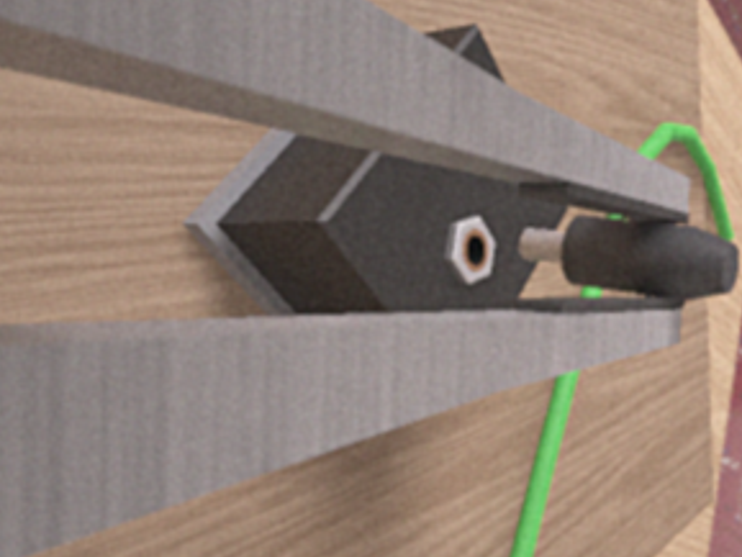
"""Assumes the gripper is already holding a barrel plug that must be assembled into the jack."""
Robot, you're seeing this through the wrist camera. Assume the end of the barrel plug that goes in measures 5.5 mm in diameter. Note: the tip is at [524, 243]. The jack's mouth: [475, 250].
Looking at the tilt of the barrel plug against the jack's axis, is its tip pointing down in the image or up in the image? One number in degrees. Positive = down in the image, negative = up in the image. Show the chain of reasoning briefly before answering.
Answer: Tip at [524, 243]
30 mm back along its center line: [680, 262]
If it were straight, that would be at [678, 241]
The difference has a component of 21.2 px down in the image
At about 6.22 px/mm, that's 21.2 / 6.22 = 3.4 mm
Its tail end leans asin(3.4 / 30) = 7° that way, so its tip points up in the image
Final answer: -7
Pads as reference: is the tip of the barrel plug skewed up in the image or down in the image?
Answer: Up
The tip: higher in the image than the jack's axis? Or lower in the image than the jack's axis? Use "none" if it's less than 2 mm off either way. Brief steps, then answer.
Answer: Tip at [524, 243], jack at [475, 250]
Gap along the axis ≈ 13.9 mm
Pushed straight in, it lands at [462, 244]
Its miss has a component of 6.1 px up in the image
Scale that way ≈ 5.33 px/mm
Offset = 6.1 / 5.33 = 1.1 mm
Final answer: none
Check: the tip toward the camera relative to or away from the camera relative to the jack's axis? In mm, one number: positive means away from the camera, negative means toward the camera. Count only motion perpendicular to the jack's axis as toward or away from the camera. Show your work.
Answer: Tip at [524, 243], jack at [475, 250]
Gap along the axis ≈ 13.9 mm
Pushed straight in, it lands at [462, 244]
Its miss has a component of 12.7 px toward the camera
Scale that way ≈ 3.36 px/mm
Offset = 12.7 / 3.36 = 3.8 mm
Final answer: -3.8
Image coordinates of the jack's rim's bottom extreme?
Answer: [476, 266]
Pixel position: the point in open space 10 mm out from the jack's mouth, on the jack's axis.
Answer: [518, 250]
